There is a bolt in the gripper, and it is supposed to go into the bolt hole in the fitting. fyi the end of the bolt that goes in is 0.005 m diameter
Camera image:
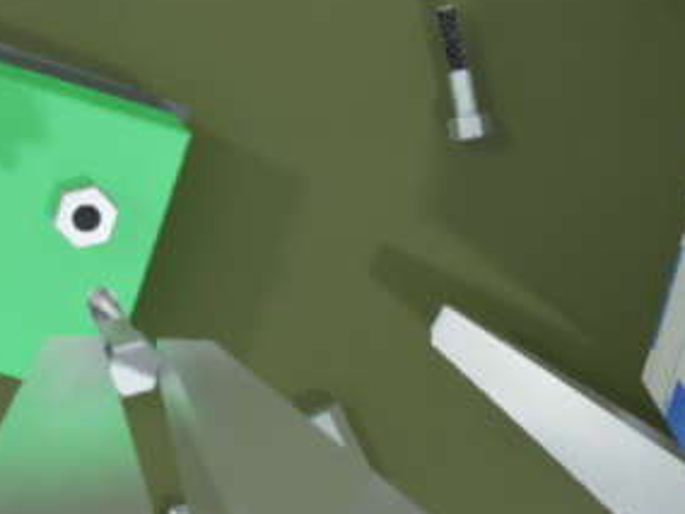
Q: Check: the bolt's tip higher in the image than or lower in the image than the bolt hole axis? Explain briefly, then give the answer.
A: Tip at (101, 300), bolt hole at (86, 218)
Gap along the axis ≈ 43.5 mm
Pushed straight in, it lands at (85, 234)
Its miss has a component of 15.8 px toward the bottom of the picture
Scale that way ≈ 5.04 px/mm
Offset = 15.8 / 5.04 = 3.1 mm
Answer: lower
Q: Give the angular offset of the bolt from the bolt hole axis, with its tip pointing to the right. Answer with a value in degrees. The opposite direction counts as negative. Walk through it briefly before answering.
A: Tip at (101, 300)
20 mm back along its center line: (124, 350)
If it were straight, that would be at (110, 342)
The difference has a component of 14.2 px to the right
At about 6.9 px/mm, that's 14.2 / 6.9 = 2.1 mm
Its tail end leans asin(2.1 / 20) = 6° that way, so its tip points to the left
Answer: -6
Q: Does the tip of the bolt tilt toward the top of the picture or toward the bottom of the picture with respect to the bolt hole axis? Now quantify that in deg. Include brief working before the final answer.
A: Tip at (101, 300)
20 mm back along its center line: (124, 350)
If it were straight, that would be at (110, 342)
The difference has a component of 8.7 px toward the bottom of the picture
At about 6.54 px/mm, that's 8.7 / 6.54 = 1.3 mm
Its tail end leans asin(1.3 / 20) = 4° that way, so its tip points toward the top of the picture
Answer: up, 4°
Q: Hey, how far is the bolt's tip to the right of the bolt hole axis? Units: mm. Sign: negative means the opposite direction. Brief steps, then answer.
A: Tip at (101, 300), bolt hole at (86, 218)
Gap along the axis ≈ 43.5 mm
Pushed straight in, it lands at (85, 234)
Its miss has a component of 0.6 px to the left
Scale that way ≈ 5.17 px/mm
Offset = 0.6 / 5.17 = 0.1 mm
Answer: -0.1
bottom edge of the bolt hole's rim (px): (86, 233)
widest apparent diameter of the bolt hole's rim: 31 px
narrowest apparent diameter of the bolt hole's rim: 30 px
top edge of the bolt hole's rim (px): (86, 203)
